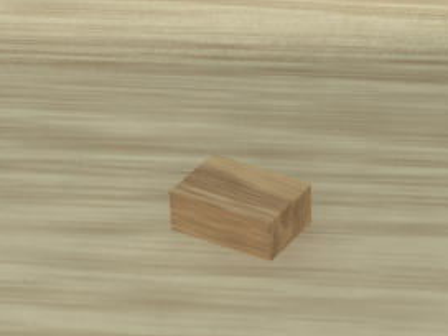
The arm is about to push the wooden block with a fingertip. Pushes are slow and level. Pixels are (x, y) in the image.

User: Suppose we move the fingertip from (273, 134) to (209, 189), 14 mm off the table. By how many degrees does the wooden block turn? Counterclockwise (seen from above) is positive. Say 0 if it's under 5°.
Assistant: 41
